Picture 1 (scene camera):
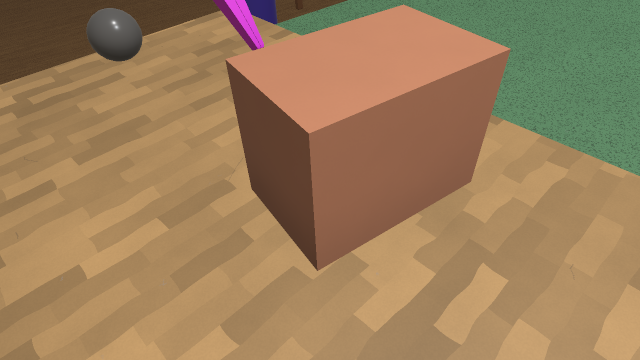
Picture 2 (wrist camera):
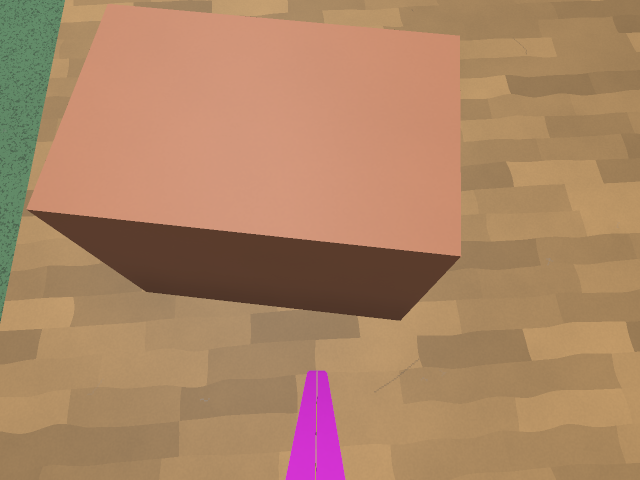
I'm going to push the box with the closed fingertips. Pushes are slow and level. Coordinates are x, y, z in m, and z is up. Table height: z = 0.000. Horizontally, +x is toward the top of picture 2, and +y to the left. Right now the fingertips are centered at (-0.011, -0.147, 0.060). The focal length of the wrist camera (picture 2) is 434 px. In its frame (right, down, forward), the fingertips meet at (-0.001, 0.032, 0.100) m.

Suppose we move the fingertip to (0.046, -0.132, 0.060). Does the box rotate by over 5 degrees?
No
